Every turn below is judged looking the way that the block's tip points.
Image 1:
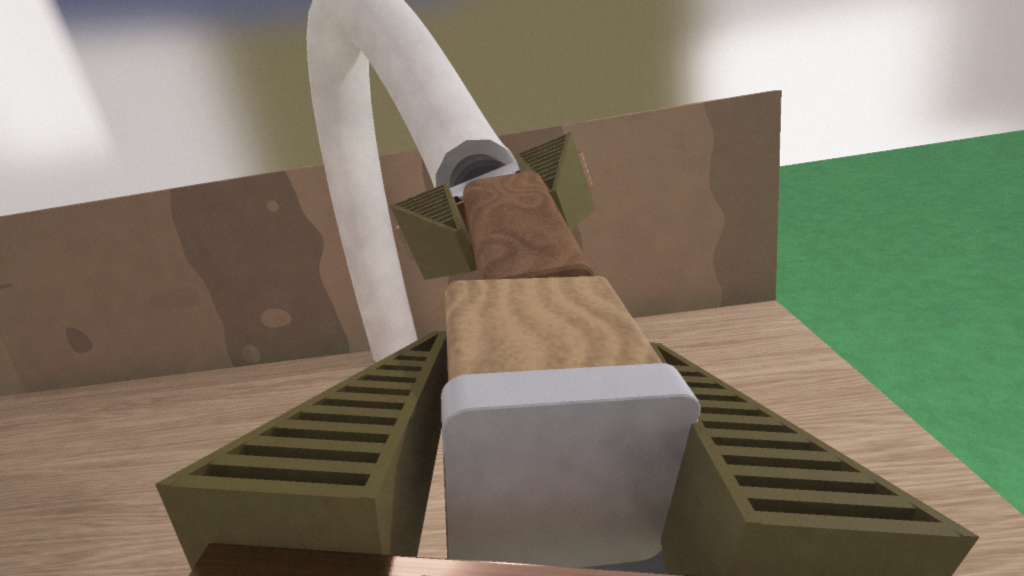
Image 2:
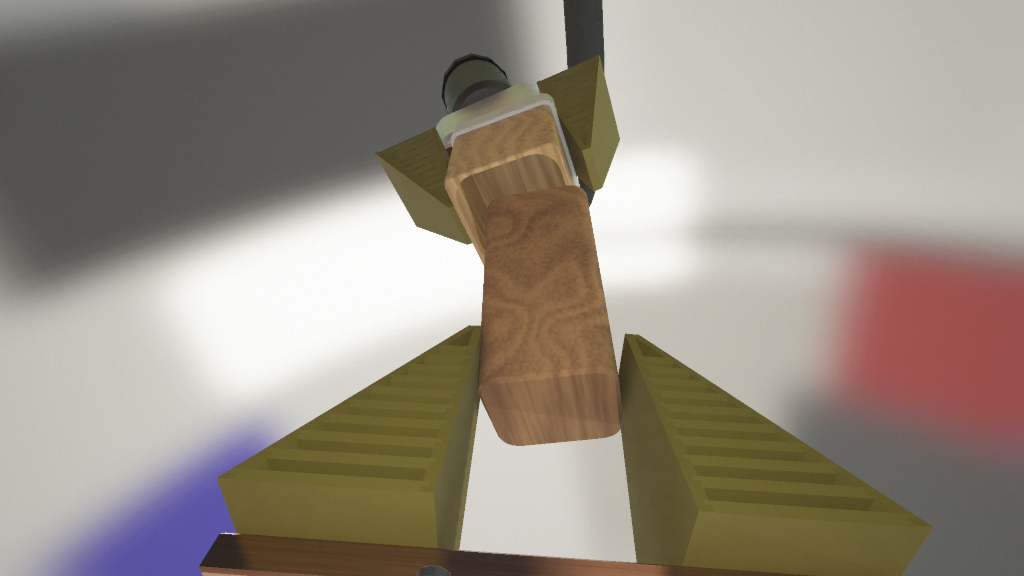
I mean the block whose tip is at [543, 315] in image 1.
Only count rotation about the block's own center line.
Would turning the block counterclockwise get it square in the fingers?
No
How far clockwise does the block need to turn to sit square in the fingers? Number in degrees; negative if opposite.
12
